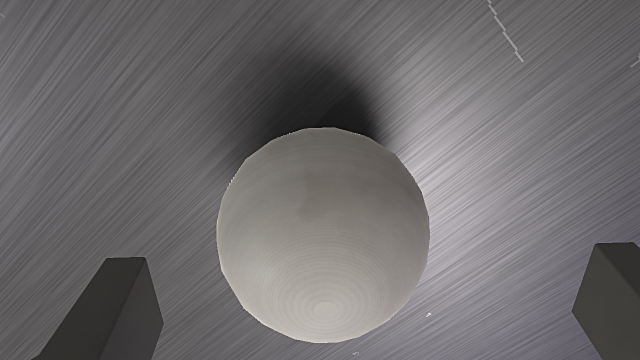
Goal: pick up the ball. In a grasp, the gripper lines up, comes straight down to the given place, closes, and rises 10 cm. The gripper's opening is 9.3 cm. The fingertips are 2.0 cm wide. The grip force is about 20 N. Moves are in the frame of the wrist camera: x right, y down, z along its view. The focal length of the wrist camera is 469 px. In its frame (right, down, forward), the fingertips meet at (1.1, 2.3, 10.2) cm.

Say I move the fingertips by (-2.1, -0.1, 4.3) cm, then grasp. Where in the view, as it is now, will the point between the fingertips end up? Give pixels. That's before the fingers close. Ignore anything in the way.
(286, 252)

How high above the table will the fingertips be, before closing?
4.2 cm

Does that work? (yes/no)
yes

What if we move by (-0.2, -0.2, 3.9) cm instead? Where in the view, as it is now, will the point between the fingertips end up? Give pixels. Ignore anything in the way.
(347, 250)
